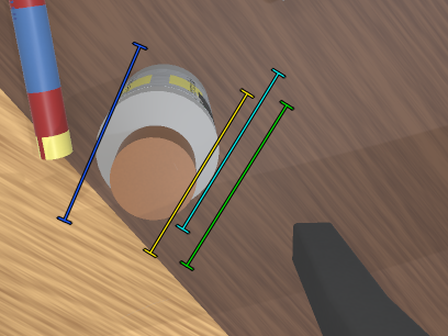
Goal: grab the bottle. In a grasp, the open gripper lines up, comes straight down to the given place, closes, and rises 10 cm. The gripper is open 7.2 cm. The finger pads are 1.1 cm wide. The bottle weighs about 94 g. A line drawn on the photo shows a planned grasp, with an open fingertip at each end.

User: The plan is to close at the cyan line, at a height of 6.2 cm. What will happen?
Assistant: A finger catches its edge, and pushes it aside.
